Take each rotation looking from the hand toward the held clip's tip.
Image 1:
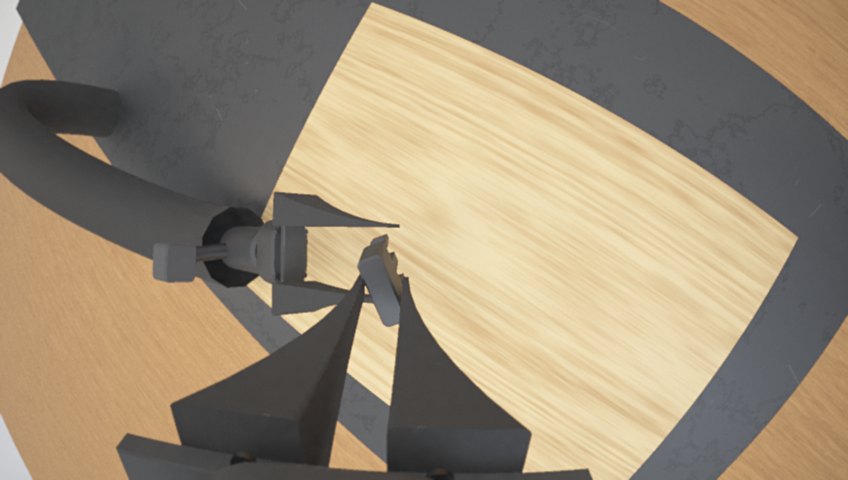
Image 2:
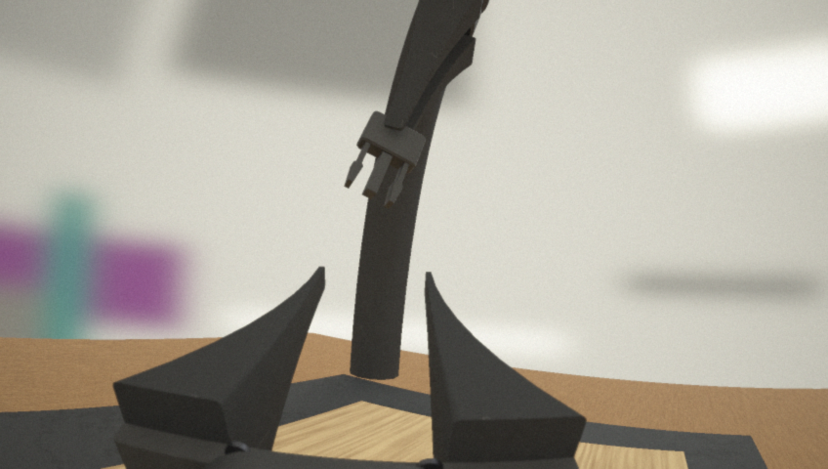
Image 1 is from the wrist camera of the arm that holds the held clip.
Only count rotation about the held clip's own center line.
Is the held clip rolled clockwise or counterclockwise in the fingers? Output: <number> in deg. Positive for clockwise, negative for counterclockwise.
-24
